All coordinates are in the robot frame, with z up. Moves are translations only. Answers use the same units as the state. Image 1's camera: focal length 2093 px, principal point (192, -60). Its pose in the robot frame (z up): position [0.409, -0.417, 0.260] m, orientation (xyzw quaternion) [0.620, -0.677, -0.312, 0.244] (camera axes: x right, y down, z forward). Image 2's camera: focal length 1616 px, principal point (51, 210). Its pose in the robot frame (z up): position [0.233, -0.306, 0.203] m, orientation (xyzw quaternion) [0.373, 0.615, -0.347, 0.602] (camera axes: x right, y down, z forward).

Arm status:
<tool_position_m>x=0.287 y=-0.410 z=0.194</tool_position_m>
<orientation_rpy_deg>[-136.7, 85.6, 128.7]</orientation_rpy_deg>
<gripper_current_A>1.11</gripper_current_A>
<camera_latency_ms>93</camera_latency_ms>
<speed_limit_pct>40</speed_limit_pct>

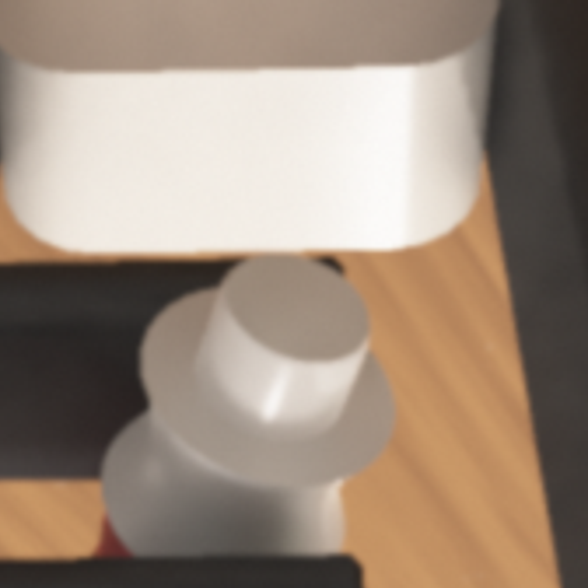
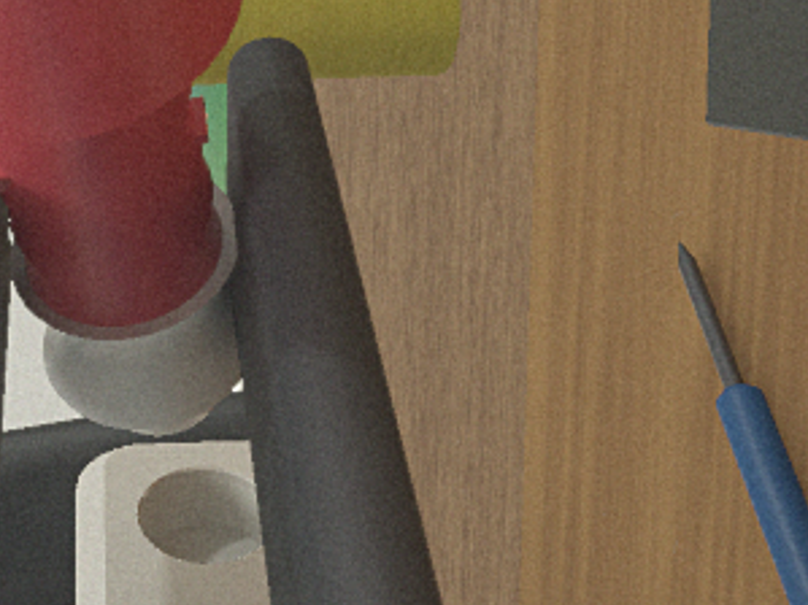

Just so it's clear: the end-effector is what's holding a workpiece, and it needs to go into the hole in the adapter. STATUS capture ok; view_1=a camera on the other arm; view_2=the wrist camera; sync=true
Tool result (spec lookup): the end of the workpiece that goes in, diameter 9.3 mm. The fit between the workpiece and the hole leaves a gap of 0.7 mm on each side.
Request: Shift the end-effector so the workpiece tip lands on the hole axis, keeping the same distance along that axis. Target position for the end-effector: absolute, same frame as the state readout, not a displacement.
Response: x=0.287 y=-0.409 z=0.191
